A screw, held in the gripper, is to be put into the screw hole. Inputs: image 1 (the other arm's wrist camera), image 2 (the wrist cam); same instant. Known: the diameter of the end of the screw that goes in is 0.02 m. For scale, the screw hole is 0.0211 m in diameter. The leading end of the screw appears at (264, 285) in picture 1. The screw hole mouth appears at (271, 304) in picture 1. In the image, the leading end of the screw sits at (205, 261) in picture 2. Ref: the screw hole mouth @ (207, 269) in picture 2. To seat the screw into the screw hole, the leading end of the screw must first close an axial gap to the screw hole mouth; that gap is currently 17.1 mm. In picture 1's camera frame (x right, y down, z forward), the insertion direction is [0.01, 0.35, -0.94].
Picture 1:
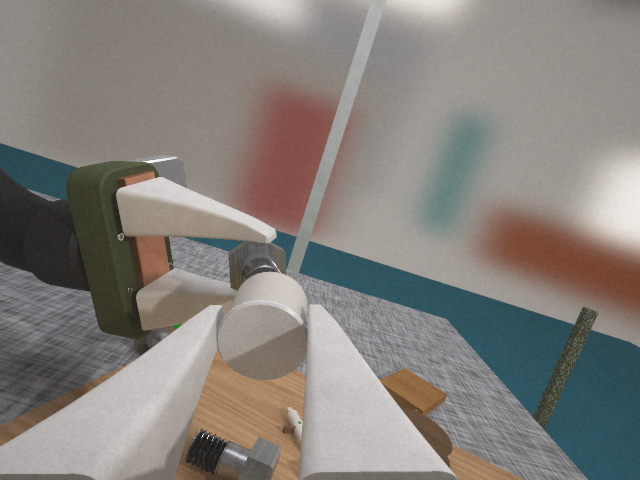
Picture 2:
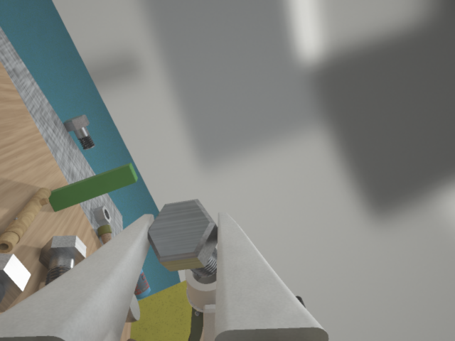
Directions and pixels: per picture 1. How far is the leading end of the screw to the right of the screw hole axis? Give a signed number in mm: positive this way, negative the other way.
-5
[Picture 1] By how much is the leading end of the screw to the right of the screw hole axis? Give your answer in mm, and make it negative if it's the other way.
-5
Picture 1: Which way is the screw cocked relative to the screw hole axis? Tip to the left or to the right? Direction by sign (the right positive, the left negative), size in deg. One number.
10
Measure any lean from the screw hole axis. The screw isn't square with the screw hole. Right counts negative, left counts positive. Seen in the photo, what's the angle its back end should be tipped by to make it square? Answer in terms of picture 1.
-10°
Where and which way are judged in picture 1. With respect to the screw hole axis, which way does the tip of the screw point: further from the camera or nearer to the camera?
nearer
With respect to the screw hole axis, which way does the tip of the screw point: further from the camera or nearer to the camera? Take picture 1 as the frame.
nearer
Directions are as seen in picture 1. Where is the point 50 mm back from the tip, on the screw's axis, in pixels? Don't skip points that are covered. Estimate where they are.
(256, 264)
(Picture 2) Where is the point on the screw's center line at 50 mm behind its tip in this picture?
(179, 227)
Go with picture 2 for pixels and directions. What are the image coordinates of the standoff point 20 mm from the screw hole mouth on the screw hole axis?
(205, 252)
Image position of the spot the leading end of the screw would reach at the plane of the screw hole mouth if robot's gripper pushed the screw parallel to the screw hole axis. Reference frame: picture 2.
(207, 276)
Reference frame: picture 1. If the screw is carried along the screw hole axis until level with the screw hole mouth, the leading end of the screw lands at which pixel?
(259, 304)
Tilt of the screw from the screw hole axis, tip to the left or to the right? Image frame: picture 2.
right
